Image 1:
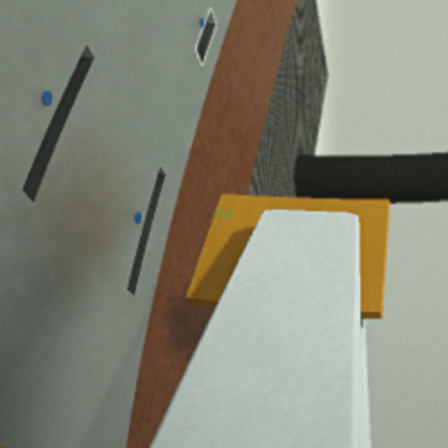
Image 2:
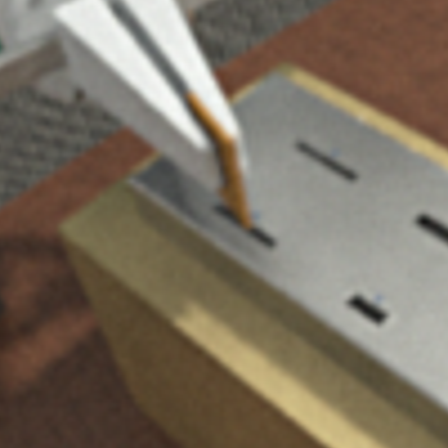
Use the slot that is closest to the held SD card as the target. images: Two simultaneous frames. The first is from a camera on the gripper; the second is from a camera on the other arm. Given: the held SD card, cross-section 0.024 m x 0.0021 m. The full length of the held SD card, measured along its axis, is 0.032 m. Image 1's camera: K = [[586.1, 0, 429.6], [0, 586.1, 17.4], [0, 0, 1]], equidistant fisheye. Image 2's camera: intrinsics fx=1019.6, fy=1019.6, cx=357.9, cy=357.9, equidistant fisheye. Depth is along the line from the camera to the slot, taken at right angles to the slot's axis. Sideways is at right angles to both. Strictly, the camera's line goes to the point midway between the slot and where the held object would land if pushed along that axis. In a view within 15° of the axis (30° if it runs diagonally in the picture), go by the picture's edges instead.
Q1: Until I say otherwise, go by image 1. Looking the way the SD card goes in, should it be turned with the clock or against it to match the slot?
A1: Against it

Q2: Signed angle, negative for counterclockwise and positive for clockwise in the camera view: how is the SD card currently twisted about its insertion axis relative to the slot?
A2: 15°

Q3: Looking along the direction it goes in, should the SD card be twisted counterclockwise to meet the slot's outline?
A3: Yes.

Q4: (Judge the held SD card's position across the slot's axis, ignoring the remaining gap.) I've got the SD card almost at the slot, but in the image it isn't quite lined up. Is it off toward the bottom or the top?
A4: bottom

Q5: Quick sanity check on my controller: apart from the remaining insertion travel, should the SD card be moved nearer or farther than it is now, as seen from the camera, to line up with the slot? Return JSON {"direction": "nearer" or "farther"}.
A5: {"direction": "nearer"}

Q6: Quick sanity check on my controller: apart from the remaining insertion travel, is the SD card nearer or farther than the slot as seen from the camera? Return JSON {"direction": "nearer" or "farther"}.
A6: {"direction": "farther"}
